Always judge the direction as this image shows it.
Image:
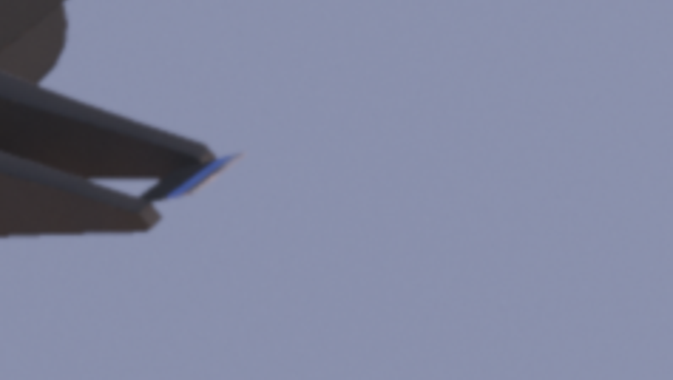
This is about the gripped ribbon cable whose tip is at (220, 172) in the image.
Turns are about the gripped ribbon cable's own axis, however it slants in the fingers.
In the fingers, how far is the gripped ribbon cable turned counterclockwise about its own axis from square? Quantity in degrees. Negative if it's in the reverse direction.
-5
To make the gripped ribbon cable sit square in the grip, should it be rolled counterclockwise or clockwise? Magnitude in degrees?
Counterclockwise, 5 deg
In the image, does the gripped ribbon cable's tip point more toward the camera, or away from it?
Toward
